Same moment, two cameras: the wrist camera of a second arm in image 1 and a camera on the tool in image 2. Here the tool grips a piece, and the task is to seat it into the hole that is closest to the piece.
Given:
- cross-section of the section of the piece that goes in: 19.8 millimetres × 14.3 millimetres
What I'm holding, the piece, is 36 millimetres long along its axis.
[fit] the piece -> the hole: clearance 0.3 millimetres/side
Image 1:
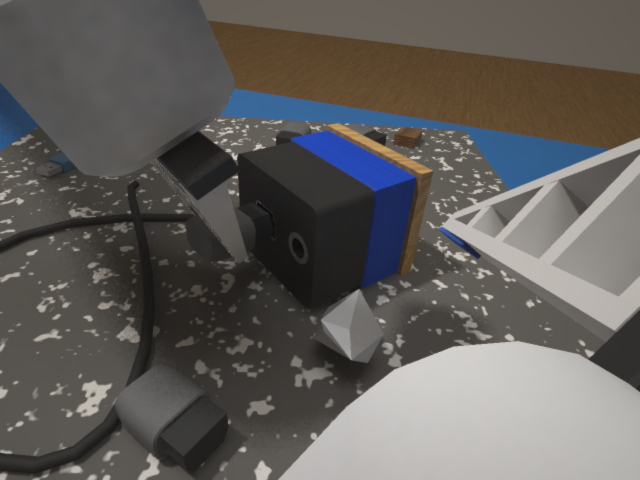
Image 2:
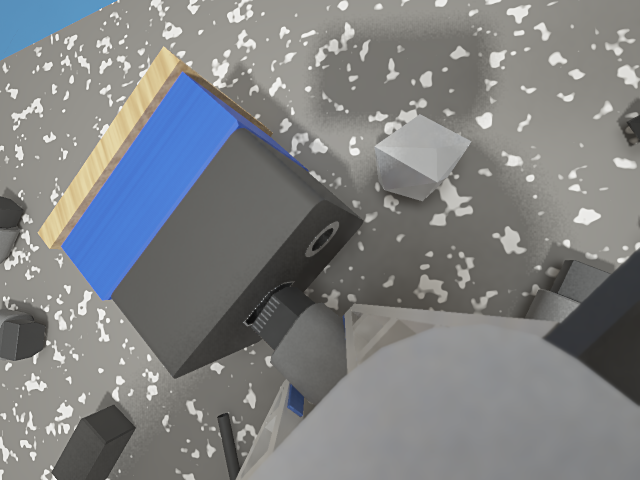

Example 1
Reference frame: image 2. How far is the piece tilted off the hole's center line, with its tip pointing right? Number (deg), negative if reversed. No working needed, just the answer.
-4
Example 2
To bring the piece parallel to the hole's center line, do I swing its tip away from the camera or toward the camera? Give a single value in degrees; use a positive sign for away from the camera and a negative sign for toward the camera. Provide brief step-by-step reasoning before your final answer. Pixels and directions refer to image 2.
If it were straight, the piece would be seen about 76° from end-on
It's seen about 70° from end-on
Its back end leans 76 - 70 = 6° toward the camera, so its tip points away from the camera
Answer: -6
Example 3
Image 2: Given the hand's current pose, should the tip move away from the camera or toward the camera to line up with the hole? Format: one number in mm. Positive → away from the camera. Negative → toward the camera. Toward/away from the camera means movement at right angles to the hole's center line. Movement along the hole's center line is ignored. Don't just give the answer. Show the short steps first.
Image 2: tip at [271, 309], hole at [267, 304]
Image 1: tip at [260, 220], hole at [264, 219]
Let g be the gap along the axis, d the offset away from image 2's camera, and s the offset to the right in image 2
s ≈ -0.1 mm
In image 2 it looks 2.3 mm out along the axis: 0.97 g + 0.25 d = 2.3
In image 1 it looks -0.2 mm across the axis (down is positive): 0.51 d + 0.86 s = -0.2
Solving: g = 2.4 mm, d = -0.2 mm
Answer: 0.2
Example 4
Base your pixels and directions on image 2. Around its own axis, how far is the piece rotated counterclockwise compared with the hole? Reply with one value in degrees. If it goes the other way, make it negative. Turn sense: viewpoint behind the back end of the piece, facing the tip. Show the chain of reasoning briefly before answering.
Across its tip, its midline runs from [256, 330] to [287, 286]
Matched to the hole, that would run from [256, 330] to [287, 286]
So it's rolled about 0°
Answer: 0
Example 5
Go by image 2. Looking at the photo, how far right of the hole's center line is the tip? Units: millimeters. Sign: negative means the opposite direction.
-0.1
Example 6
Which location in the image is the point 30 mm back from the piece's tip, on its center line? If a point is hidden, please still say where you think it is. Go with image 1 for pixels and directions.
[210, 236]
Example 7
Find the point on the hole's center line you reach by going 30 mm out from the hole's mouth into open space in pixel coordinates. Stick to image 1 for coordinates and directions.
[211, 236]
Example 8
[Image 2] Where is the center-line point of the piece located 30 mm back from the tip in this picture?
[335, 367]
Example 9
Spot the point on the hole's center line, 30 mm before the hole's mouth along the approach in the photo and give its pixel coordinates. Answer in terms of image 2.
[326, 367]
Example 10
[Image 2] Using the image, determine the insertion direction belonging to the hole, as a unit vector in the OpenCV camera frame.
[-0.70, -0.66, 0.27]
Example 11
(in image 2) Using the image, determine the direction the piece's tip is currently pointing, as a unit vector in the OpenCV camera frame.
[-0.74, -0.56, 0.36]
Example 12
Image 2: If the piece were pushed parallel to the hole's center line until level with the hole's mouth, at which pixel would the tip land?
[267, 304]
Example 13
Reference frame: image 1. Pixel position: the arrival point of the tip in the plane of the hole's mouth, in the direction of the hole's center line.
[264, 218]
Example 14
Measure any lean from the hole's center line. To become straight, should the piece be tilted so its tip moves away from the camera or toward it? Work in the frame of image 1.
It should be tilted so its tip moves toward the camera.
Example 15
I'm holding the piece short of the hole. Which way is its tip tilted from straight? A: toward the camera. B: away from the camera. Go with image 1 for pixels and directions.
B
